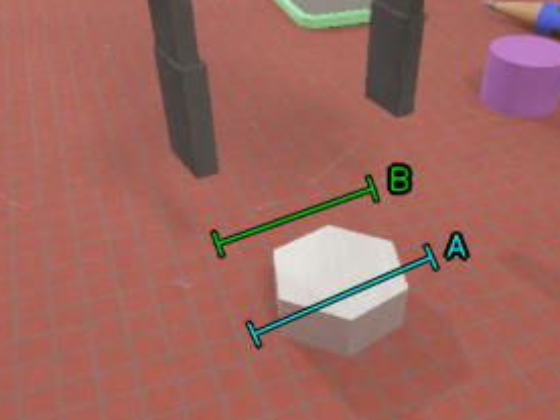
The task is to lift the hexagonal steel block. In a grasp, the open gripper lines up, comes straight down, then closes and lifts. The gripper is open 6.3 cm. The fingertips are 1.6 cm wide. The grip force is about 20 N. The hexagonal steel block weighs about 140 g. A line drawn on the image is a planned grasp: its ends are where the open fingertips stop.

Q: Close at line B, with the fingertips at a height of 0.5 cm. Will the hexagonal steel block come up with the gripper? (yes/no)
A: no
